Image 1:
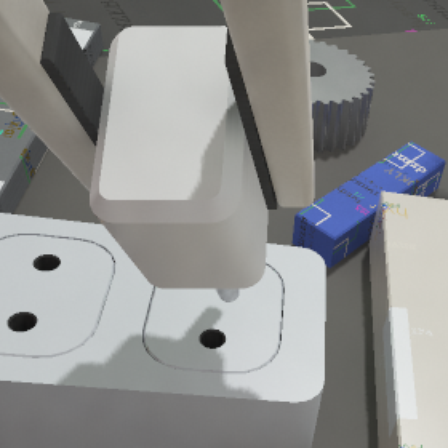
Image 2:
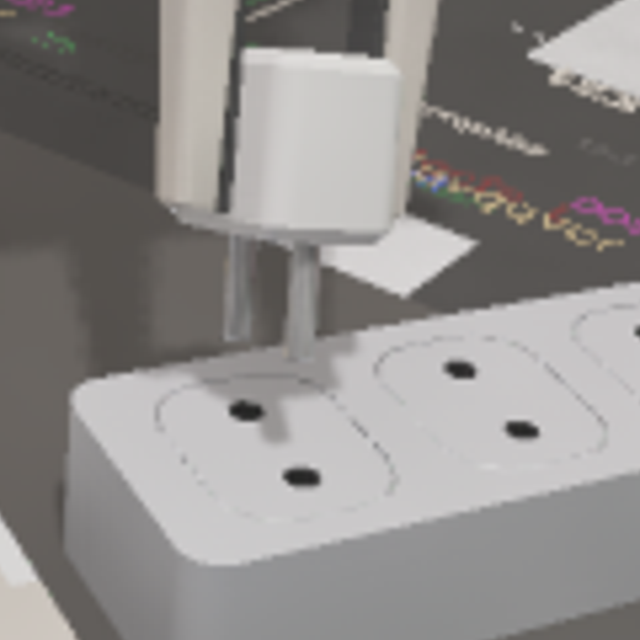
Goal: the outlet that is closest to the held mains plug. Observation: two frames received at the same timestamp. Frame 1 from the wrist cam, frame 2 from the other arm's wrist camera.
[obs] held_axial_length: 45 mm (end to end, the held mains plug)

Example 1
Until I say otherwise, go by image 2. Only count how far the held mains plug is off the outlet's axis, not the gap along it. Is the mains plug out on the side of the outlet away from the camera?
No

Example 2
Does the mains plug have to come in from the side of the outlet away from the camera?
No

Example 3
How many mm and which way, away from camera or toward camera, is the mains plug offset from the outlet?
1.7 mm toward the camera.

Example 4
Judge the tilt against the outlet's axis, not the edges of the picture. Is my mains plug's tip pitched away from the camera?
No.

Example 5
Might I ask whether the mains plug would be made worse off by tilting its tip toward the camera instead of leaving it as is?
Yes

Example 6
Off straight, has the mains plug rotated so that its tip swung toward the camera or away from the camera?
Toward the camera

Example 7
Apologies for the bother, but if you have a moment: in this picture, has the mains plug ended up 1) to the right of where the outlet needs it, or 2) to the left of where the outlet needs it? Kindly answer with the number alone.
2

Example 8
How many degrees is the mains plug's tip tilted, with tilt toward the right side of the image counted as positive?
3°
